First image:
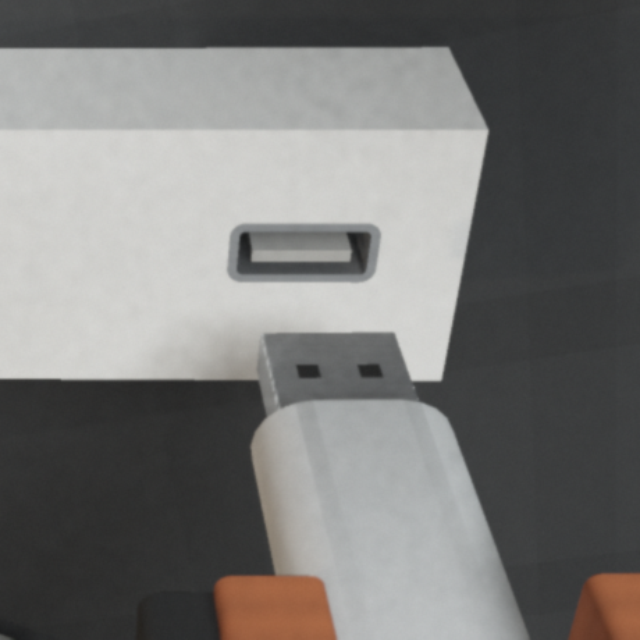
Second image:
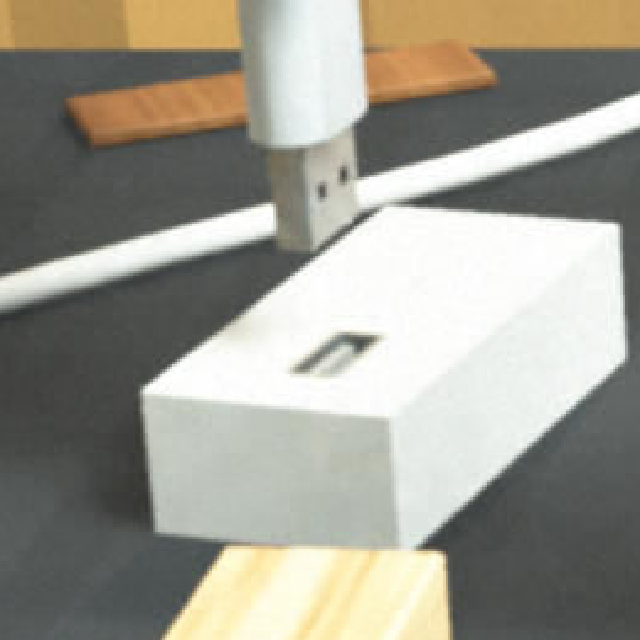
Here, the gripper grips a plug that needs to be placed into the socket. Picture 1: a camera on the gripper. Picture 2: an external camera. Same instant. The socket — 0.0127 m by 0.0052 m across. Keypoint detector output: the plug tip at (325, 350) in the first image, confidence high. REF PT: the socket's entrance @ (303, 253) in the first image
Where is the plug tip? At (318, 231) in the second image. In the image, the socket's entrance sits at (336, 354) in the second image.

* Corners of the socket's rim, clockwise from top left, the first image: (239, 231), (372, 231), (365, 274), (235, 274)
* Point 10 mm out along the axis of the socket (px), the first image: (318, 315)
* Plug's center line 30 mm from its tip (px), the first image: (397, 604)
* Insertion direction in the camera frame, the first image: [0.03, -0.55, 0.83]
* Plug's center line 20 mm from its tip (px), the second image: (302, 54)
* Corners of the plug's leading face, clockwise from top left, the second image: (275, 249), (324, 211), (361, 214), (313, 252)
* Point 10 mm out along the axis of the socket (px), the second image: (329, 267)
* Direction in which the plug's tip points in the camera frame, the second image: [0.09, 0.89, 0.44]
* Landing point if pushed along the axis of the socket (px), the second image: (328, 353)
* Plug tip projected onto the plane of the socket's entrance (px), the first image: (302, 260)
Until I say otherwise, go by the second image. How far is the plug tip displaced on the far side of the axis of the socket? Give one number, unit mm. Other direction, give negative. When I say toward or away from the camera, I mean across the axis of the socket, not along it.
0.4
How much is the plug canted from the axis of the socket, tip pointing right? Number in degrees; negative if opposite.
0.5
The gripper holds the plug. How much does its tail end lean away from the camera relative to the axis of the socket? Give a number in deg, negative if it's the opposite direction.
-1.1
